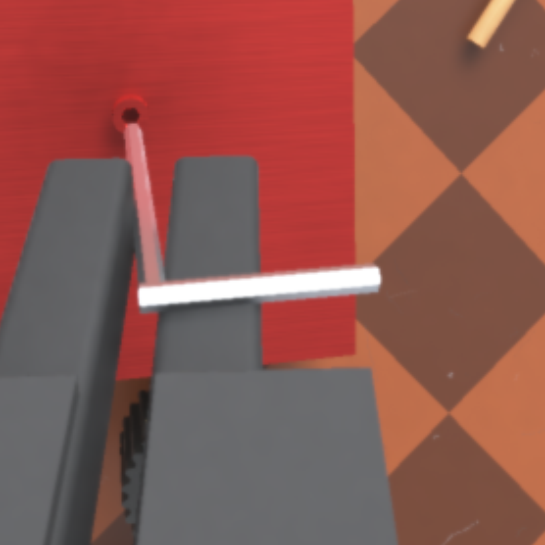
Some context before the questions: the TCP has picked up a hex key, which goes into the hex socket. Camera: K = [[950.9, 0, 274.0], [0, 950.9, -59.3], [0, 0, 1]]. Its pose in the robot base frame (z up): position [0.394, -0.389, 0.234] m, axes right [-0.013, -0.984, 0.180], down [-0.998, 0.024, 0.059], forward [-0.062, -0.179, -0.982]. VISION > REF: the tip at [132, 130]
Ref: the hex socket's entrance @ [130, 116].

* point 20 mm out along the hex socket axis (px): [134, 143]
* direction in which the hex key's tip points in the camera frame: [-0.18, -0.06, 0.98]
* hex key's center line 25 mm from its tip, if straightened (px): [137, 169]
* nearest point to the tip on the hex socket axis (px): [132, 132]
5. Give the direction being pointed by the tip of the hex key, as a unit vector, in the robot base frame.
[0.00, 0.00, -1.00]
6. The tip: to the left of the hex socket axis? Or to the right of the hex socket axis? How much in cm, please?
0.00 cm
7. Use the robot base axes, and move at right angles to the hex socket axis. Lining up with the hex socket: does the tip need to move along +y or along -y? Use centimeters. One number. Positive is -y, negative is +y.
0.00
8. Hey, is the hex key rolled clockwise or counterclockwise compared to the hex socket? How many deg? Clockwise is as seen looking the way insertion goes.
Can't tell exactly from this view: probably between 21 degrees clockwise and 9 degrees counterclockwise. I'd look again from closer, or from another side.
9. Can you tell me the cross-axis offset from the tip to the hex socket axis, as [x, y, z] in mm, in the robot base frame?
[-0.3, 0.0, 0.0]
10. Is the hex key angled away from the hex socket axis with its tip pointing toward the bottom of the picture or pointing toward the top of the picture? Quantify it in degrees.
0 degrees
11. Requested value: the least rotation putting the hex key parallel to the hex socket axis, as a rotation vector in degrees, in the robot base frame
[0, 0, 0]
